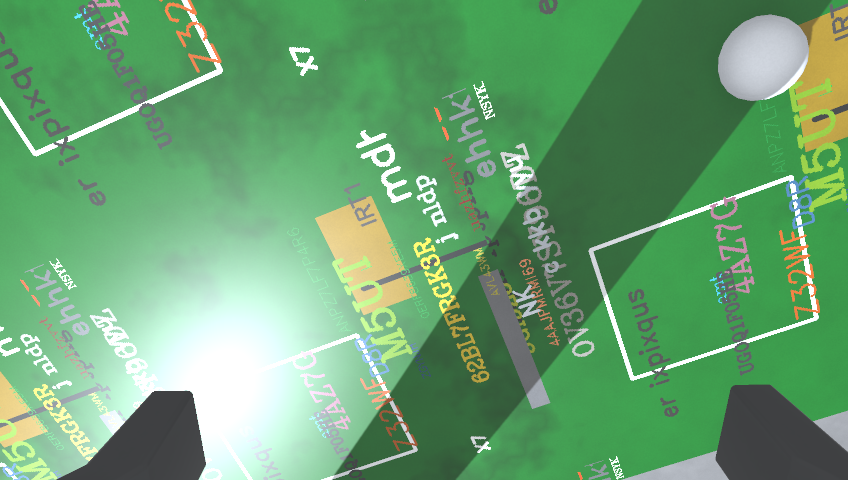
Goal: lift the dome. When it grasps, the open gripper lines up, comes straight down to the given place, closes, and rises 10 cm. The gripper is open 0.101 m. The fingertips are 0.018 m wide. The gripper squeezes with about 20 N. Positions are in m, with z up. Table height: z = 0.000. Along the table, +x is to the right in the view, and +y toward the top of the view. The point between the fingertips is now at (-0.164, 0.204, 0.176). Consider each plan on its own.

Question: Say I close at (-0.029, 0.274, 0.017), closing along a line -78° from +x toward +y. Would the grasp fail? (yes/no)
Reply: yes

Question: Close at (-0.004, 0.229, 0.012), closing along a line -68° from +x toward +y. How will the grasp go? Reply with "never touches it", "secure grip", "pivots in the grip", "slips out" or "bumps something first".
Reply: bumps something first
